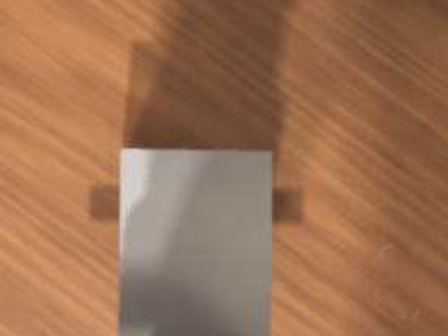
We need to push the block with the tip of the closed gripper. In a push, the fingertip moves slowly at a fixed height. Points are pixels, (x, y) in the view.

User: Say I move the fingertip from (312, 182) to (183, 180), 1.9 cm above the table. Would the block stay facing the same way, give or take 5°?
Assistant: No.

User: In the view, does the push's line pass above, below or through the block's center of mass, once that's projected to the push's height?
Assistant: Above it

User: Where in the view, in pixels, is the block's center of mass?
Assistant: (185, 243)
